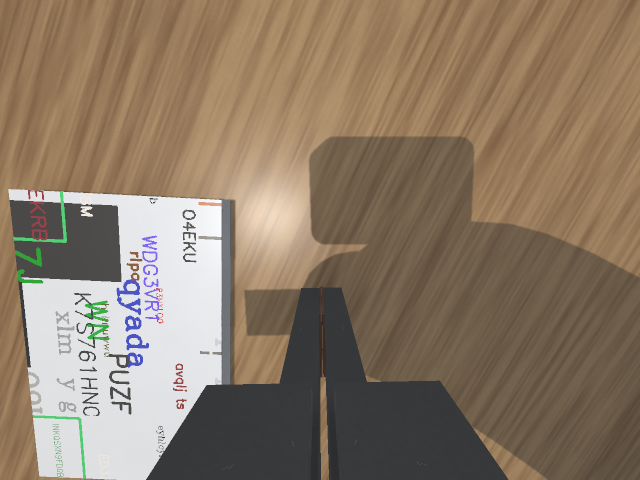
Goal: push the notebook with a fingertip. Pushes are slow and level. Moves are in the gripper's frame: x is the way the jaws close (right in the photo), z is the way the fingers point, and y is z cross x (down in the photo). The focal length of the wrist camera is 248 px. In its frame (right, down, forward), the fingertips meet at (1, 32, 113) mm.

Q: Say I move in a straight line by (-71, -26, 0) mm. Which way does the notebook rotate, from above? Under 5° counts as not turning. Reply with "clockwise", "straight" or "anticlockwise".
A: anticlockwise

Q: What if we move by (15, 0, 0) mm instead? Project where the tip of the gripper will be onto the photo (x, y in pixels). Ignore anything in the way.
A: (355, 310)
